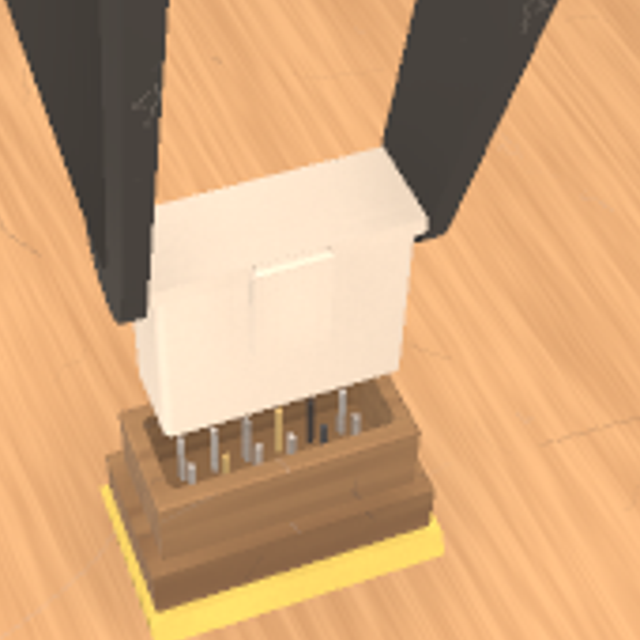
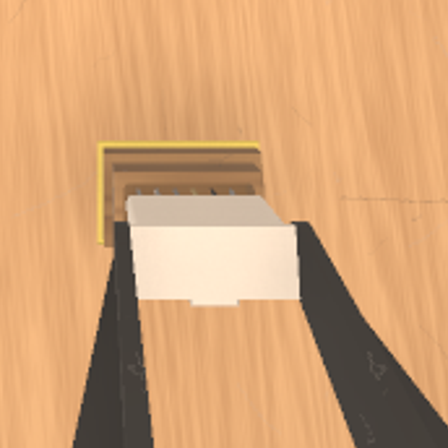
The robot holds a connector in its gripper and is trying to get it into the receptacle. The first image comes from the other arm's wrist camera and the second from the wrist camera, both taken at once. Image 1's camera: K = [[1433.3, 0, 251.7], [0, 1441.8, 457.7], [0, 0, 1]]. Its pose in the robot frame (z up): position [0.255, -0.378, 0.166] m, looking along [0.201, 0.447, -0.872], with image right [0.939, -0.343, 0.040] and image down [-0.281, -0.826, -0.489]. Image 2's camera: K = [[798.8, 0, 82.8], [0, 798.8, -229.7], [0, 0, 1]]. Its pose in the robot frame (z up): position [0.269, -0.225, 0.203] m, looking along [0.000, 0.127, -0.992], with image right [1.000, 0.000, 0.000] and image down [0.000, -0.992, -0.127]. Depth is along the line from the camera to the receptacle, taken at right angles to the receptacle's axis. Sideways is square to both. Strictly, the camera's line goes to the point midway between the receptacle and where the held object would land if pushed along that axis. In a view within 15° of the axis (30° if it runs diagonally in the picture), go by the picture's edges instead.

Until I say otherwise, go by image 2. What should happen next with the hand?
It's lined up and straight, so slide it straight in.
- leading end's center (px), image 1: (269, 369)
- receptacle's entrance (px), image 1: (268, 420)
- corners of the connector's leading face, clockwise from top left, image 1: (136, 368), (364, 304), (402, 370), (166, 440)
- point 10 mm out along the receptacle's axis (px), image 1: (269, 365)
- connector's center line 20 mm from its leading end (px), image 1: (269, 243)
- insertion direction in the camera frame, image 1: [0.01, 0.60, 0.80]
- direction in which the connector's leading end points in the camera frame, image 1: [0.01, 0.60, 0.80]
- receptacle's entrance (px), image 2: (189, 212)
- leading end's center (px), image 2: (195, 224)
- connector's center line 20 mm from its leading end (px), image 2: (210, 256)
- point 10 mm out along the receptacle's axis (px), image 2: (196, 225)
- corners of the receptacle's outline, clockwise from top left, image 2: (123, 183), (254, 183), (257, 241), (124, 241)
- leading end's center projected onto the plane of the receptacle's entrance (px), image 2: (189, 212)
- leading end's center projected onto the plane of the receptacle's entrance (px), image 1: (269, 420)
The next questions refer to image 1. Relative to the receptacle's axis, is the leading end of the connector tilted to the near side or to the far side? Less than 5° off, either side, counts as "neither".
neither
